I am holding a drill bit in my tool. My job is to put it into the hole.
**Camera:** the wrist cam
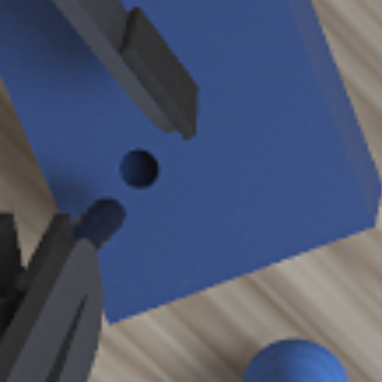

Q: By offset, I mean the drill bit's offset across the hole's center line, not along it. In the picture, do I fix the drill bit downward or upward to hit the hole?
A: Fix it upward in the picture.
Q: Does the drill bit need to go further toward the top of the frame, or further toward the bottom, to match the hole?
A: Further toward the top
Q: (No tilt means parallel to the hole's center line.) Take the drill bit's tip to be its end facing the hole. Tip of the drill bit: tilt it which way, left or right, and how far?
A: 3° to the right
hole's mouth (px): (138, 169)
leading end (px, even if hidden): (108, 213)
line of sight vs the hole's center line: 16 degrees
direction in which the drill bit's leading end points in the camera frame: [-0.06, -0.17, 0.98]
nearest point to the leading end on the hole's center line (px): (128, 176)
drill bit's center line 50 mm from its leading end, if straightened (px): (26, 278)
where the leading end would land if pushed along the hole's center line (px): (119, 205)
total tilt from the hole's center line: 3 degrees
